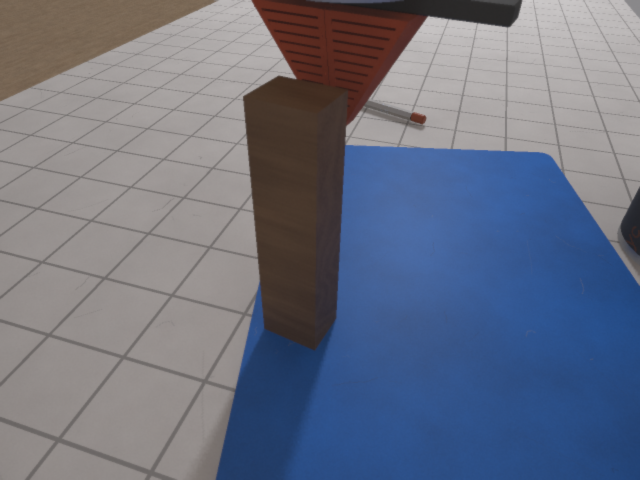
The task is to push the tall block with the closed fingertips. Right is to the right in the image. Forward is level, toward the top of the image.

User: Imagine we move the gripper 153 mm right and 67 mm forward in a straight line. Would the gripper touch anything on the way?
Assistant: No
